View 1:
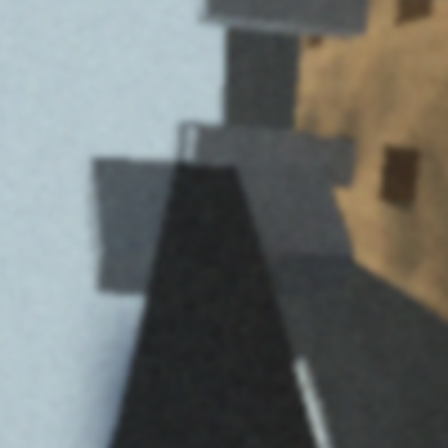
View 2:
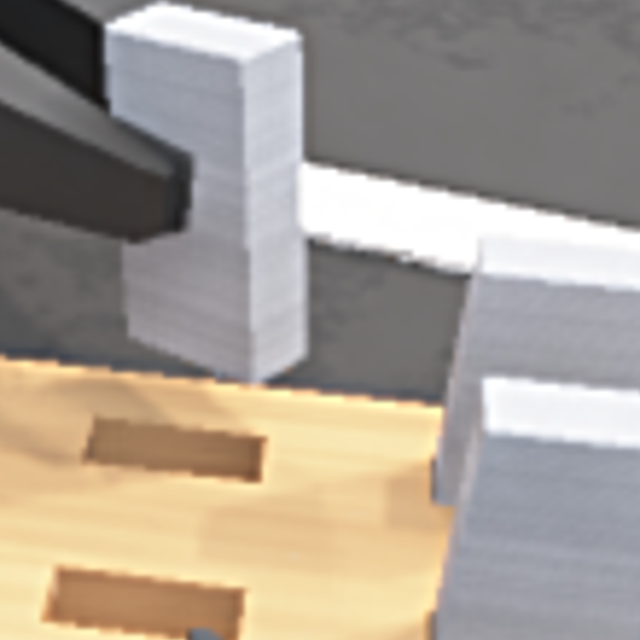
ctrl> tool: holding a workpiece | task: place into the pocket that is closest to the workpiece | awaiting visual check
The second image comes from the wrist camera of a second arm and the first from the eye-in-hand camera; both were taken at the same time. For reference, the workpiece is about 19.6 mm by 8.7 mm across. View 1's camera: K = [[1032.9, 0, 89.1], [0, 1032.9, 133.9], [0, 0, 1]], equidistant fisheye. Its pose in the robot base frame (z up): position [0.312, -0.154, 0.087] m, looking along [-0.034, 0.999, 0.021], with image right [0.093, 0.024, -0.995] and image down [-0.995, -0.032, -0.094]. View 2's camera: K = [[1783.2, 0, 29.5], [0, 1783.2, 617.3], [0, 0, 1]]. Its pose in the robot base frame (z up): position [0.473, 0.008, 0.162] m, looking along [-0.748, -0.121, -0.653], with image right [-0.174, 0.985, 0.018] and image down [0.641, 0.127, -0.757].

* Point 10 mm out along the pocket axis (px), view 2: (181,375)
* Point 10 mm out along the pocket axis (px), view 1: (334,171)
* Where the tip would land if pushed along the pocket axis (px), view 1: (386,230)
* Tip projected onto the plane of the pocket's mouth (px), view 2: (209,411)

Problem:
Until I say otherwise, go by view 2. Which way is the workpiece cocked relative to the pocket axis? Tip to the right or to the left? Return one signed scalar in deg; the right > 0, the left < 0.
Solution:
+8
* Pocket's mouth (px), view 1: (398,177)

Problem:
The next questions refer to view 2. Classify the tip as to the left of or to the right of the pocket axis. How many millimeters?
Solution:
3.5 mm right
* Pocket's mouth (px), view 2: (175,449)
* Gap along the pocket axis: 8.5 mm
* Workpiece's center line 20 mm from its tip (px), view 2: (207,184)
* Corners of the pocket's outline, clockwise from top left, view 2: (94,416), (266,436), (260,483), (82,462)
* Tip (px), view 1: (333,226)
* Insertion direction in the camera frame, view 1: [1.00, 0.09, -0.02]
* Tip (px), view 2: (215,349)
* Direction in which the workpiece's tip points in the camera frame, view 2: [0.10, 0.81, 0.58]
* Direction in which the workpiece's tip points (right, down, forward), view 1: [0.99, 0.03, 0.11]

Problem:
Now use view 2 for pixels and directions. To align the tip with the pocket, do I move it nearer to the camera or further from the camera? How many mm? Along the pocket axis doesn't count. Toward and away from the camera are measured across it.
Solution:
8.3 mm nearer
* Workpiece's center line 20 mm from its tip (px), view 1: (206,225)

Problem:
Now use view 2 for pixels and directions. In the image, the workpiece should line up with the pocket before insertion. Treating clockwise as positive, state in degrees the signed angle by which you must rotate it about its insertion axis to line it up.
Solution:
-38°

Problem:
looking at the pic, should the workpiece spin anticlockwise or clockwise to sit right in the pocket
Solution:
anticlockwise

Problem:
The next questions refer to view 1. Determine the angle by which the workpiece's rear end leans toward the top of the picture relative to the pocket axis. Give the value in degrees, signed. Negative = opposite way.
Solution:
-4

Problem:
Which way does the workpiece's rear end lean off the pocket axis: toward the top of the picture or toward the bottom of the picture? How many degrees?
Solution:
4° down
